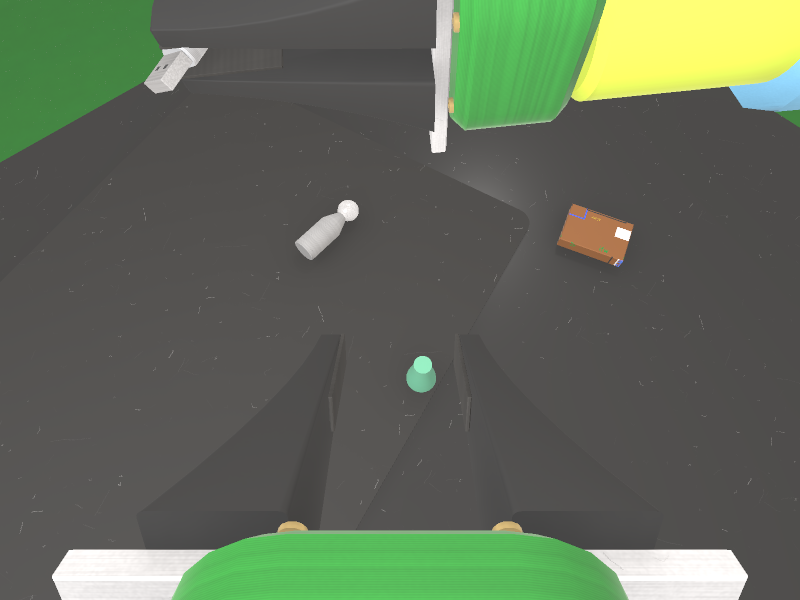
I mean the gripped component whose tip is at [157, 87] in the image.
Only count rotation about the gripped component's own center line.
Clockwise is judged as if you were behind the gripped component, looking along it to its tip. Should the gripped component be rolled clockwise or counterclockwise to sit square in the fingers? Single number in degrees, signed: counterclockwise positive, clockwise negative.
31

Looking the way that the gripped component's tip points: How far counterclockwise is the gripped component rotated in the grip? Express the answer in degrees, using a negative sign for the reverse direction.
-31

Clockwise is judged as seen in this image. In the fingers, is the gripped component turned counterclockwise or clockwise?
counterclockwise
